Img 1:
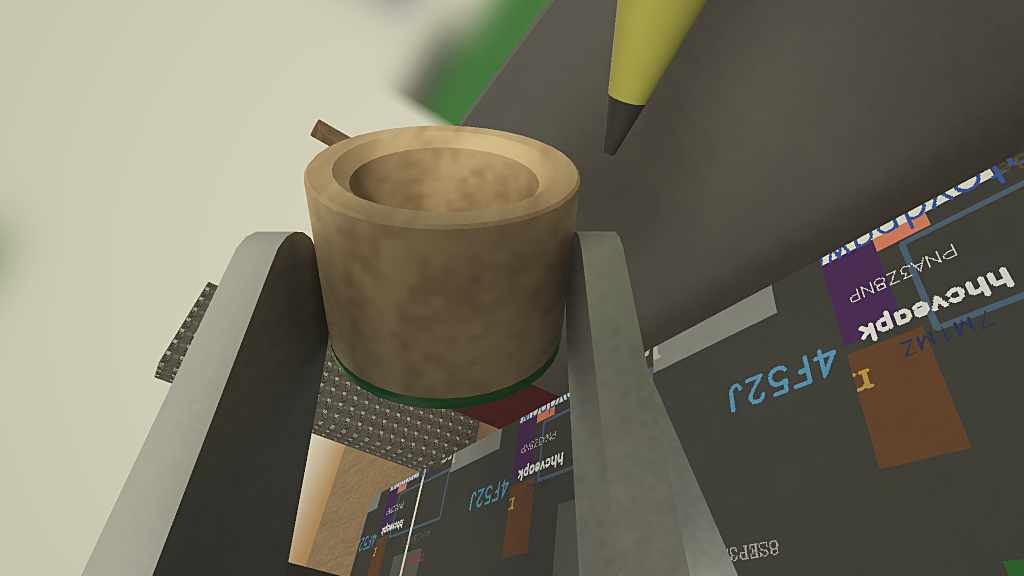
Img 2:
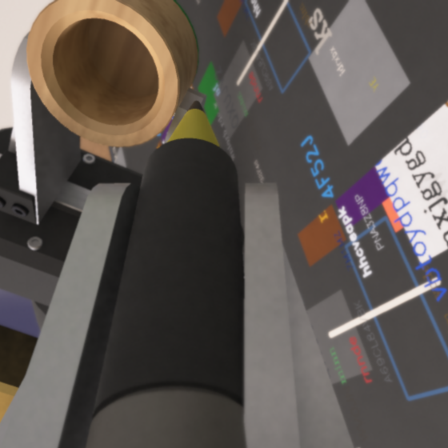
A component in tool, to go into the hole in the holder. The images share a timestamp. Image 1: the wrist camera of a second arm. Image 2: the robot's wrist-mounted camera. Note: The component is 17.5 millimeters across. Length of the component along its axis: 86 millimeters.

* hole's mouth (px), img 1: (445, 165)
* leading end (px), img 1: (608, 152)
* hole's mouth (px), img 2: (103, 77)
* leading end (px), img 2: (196, 103)
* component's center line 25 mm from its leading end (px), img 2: (192, 161)
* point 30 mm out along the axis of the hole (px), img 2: (46, 127)
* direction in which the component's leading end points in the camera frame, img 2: [-0.08, -0.67, 0.74]
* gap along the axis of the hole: 1.5 mm
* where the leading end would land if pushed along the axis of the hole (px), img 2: (197, 101)
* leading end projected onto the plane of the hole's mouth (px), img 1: (607, 162)
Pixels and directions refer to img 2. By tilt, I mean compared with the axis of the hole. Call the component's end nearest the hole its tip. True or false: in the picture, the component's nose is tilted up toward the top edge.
True
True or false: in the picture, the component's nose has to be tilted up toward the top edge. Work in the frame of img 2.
False
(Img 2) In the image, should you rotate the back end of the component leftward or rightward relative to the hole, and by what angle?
Leftward, 8°
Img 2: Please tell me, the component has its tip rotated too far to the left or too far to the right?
Too far to the left.
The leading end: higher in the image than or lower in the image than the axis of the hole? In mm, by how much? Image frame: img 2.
5.4 mm lower
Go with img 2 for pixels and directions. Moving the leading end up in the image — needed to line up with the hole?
yes
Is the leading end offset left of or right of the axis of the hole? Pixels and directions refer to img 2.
right
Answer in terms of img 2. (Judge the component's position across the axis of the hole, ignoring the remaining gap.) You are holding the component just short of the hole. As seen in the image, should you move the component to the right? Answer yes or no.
No
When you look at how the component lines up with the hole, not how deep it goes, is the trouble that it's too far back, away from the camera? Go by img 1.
Yes
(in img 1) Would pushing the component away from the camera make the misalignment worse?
Yes
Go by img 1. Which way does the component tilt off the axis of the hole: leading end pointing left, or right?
left
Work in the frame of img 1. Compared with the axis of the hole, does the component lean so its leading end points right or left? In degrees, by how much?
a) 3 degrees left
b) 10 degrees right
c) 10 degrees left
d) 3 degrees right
c
